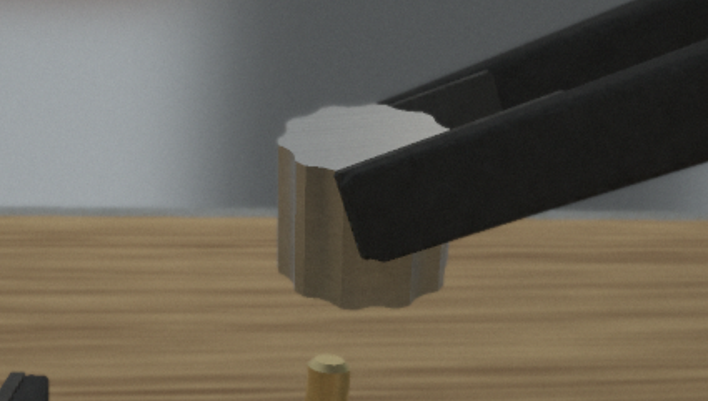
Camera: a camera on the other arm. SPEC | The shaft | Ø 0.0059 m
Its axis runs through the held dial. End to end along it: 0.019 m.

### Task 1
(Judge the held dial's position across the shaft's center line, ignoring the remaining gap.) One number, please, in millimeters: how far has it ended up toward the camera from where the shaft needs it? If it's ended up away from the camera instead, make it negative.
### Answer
+1.4 mm
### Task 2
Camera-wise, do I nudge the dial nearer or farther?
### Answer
farther
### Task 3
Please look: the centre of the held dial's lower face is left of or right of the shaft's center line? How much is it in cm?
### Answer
0.32 cm right
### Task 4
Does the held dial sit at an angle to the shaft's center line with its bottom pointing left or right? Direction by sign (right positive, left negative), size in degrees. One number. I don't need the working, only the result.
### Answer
2
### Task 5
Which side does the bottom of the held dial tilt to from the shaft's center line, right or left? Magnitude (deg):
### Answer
2 degrees right
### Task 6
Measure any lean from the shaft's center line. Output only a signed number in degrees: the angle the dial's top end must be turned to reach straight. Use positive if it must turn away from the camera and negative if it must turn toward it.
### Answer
16
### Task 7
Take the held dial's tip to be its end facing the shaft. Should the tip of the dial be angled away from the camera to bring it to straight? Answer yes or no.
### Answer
no
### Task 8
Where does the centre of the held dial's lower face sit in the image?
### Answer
(361, 265)
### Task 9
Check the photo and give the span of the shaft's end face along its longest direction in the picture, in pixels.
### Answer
30
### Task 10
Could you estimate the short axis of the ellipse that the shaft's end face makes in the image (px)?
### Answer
10
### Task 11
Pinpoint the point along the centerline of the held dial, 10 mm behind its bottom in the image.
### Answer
(364, 198)
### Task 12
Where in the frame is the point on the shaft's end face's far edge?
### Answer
(330, 354)
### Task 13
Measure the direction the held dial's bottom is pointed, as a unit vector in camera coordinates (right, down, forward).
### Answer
[0.06, 0.89, 0.45]
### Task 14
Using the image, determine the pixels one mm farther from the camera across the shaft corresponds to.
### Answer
2.4
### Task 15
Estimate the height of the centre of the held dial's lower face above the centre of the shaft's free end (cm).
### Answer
1.40
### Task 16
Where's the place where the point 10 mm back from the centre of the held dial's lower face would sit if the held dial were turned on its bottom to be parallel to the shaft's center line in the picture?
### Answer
(367, 191)
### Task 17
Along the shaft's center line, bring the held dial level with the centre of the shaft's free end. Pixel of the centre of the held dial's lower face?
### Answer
(353, 365)
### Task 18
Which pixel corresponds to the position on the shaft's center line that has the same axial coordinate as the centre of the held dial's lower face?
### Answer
(337, 260)
